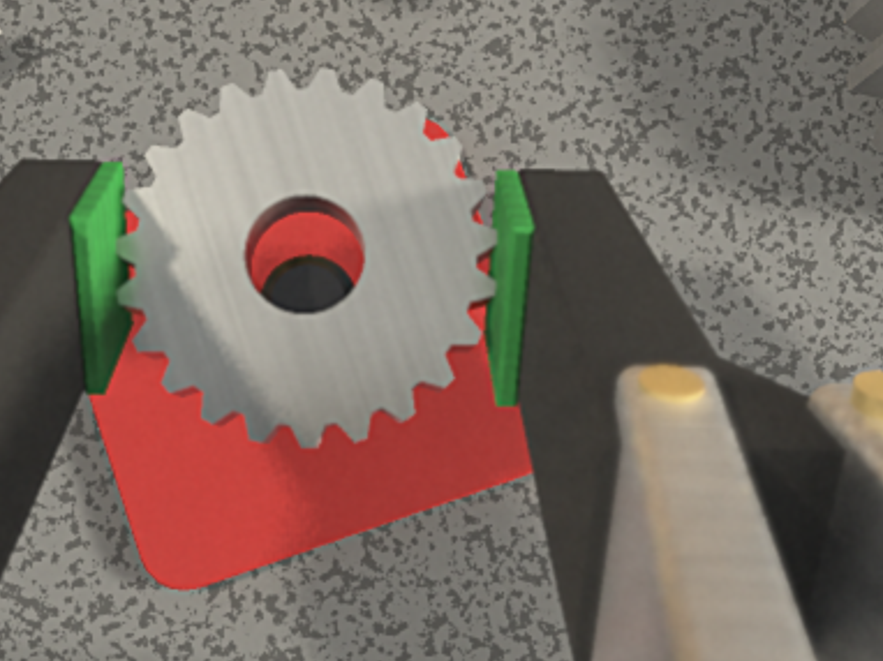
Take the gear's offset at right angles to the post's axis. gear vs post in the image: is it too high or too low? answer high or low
high
